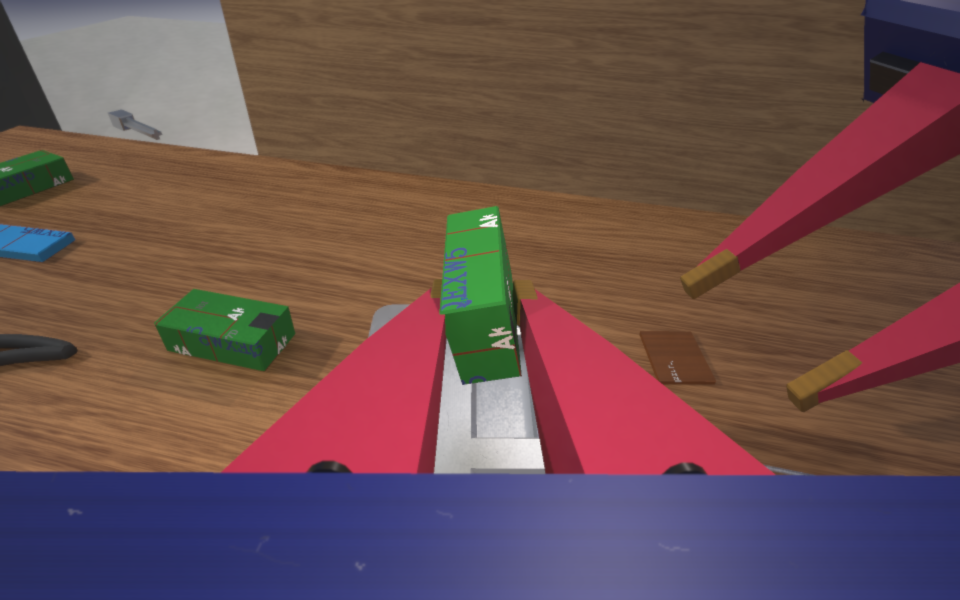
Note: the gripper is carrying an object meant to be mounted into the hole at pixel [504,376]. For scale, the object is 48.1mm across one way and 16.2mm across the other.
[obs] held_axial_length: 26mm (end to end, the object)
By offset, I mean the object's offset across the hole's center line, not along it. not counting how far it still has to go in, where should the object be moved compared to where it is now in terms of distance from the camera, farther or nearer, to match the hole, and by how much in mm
farther, 17.6 mm

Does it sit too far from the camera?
No.

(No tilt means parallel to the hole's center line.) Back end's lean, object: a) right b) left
b

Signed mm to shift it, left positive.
-5.7 mm

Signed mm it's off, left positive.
5.7 mm
